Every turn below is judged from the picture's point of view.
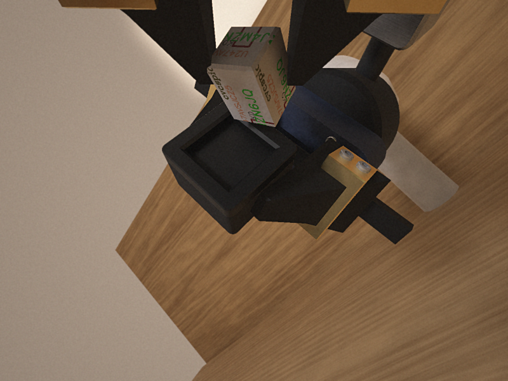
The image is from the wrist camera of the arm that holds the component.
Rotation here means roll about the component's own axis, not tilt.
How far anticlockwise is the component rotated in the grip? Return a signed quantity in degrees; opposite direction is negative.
-28
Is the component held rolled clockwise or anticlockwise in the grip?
Clockwise
